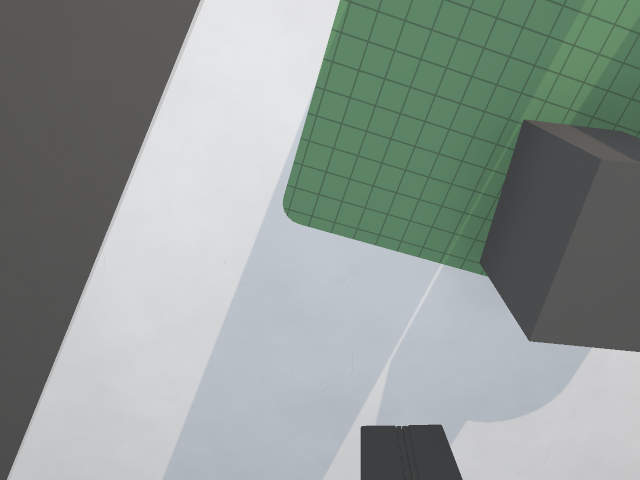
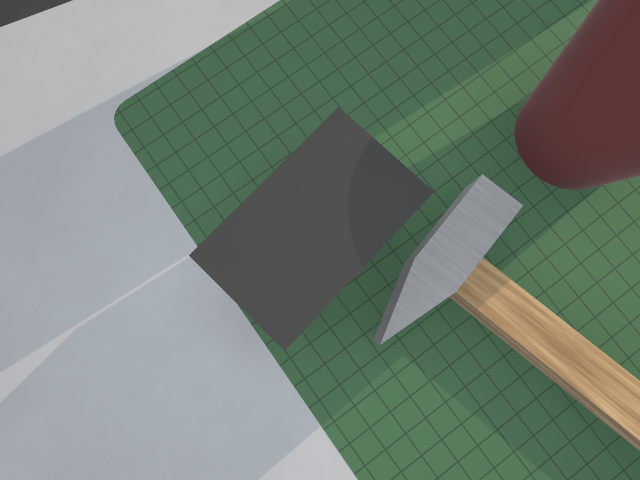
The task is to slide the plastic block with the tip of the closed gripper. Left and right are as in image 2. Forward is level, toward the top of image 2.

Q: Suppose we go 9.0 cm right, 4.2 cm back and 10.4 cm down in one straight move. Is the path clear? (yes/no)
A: no
